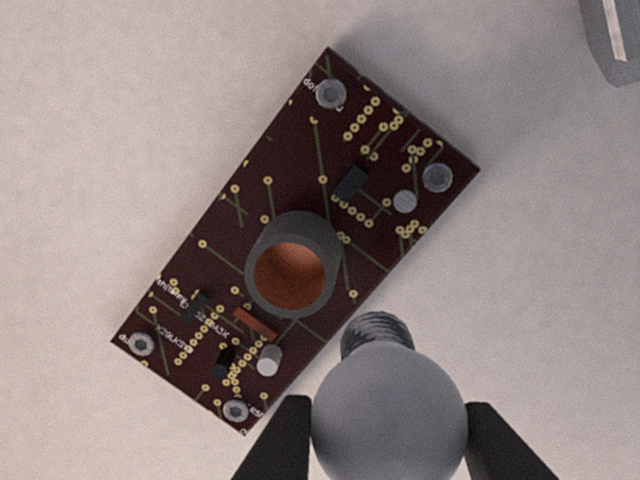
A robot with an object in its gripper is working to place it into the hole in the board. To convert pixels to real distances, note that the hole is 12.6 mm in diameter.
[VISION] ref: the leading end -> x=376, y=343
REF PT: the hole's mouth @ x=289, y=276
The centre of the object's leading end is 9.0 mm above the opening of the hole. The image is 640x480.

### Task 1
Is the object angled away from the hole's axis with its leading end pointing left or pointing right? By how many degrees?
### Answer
left, 5 degrees

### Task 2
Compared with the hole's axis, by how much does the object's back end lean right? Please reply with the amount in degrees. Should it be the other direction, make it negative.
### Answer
5

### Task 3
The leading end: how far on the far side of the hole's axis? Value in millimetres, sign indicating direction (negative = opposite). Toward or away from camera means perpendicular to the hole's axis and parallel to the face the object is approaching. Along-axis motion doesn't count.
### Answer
3.9

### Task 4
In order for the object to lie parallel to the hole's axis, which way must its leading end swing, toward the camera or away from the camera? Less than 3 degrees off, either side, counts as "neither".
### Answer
toward
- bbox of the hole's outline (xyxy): [253, 242, 325, 309]
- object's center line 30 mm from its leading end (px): x=391, y=446
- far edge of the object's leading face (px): x=368, y=375
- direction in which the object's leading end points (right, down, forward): [0.02, -0.28, 0.96]
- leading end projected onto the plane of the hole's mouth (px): x=378, y=319
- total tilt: 7 degrees
